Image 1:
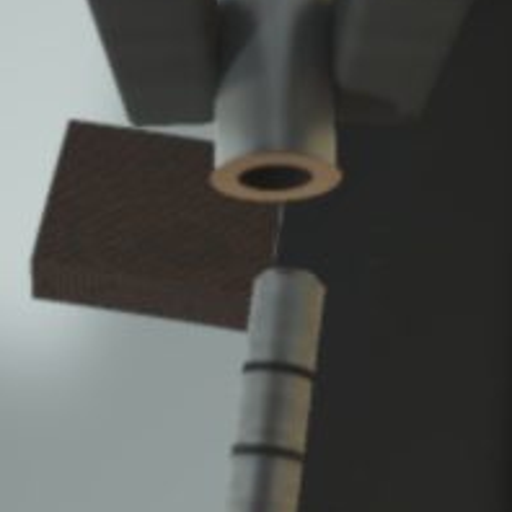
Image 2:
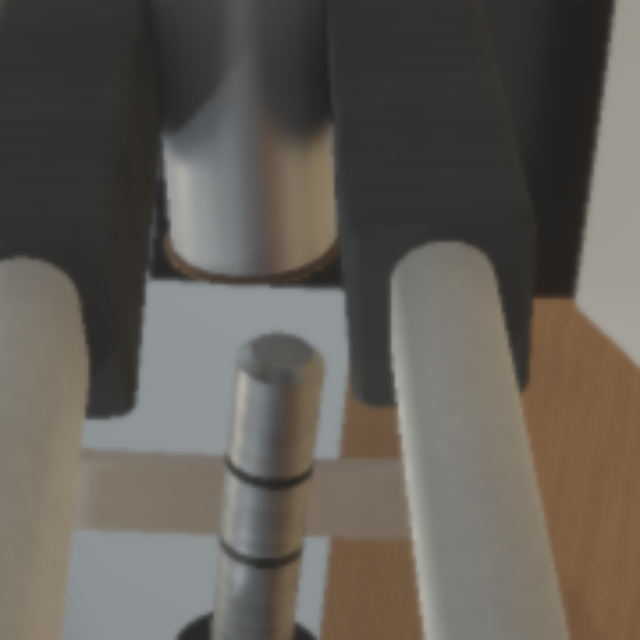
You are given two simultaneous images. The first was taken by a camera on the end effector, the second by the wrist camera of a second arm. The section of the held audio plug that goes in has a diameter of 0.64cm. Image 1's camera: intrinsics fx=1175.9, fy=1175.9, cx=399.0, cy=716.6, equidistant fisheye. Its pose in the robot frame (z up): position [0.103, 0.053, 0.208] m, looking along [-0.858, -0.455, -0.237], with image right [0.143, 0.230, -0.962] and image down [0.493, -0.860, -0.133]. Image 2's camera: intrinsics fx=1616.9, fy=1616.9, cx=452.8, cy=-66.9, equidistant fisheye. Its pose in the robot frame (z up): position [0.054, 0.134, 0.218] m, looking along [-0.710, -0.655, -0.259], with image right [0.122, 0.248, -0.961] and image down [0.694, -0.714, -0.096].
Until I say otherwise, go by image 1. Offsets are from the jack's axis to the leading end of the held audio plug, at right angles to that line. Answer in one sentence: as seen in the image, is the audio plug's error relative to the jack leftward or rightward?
Its error is rightward.
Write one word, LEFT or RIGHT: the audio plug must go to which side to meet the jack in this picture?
LEFT
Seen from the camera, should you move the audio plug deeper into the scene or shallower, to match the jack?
Shallower
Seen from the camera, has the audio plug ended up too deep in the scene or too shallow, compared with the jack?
Too deep
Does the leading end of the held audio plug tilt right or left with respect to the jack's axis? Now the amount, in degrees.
8° right
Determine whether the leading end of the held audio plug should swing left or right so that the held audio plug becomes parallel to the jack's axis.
left
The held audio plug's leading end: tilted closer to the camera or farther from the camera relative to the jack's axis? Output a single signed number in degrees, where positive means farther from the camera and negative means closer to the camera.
1
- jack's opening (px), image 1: (275, 177)
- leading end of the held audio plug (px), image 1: (291, 275)
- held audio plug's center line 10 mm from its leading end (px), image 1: (276, 380)
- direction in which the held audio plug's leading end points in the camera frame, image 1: [0.11, -0.99, -0.05]
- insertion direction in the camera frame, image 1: [-0.03, -1.00, -0.08]
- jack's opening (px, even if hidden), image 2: (254, 238)
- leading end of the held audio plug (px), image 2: (281, 349)
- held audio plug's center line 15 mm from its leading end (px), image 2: (264, 516)
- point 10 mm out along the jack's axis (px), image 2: (263, 362)
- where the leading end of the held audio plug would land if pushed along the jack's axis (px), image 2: (274, 232)
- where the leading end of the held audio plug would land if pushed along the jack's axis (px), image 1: (289, 180)
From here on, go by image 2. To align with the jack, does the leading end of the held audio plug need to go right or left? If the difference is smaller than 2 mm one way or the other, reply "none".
none
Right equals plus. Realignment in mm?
-1.4 mm
